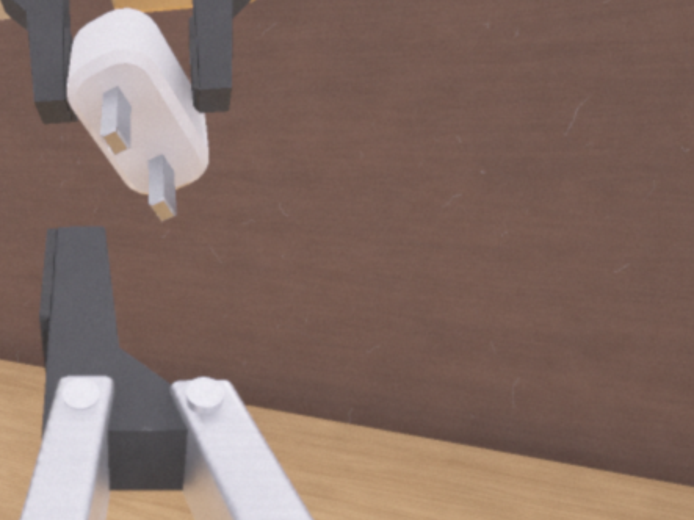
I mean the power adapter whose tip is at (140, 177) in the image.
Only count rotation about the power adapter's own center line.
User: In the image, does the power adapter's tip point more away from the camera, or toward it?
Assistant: toward
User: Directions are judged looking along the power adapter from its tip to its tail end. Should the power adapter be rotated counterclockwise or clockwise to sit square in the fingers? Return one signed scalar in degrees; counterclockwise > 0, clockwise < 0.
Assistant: -25
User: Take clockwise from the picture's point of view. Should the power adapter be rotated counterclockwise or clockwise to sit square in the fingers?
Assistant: clockwise
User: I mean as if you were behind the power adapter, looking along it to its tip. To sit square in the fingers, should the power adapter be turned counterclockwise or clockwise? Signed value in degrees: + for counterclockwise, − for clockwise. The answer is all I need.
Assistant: 25
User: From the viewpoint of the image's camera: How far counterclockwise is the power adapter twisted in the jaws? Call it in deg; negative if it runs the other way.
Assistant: 25
